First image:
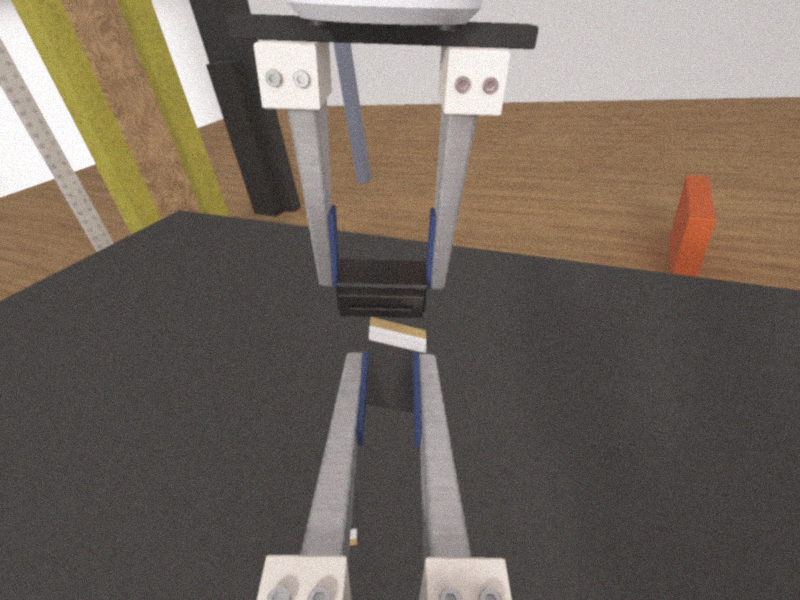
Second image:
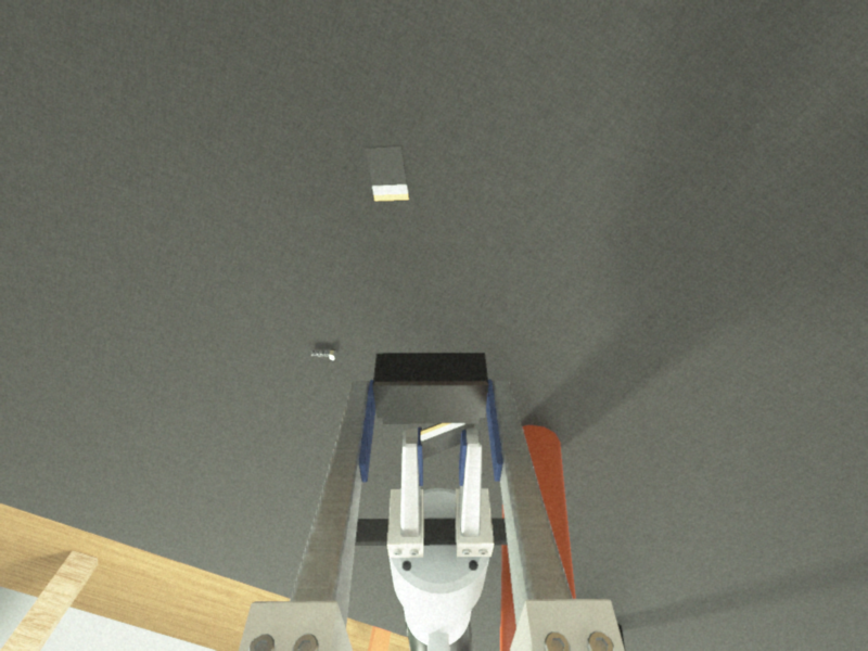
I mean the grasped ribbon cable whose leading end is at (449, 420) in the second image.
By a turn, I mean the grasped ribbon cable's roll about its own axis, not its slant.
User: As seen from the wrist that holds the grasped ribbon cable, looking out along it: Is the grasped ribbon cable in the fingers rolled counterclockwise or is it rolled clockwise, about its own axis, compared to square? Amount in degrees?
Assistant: 22 deg clockwise
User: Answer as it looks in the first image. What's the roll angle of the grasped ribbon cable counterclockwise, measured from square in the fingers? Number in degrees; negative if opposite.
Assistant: -22
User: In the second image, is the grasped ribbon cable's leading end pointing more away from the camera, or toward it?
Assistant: toward
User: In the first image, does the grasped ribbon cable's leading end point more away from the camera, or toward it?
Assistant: away
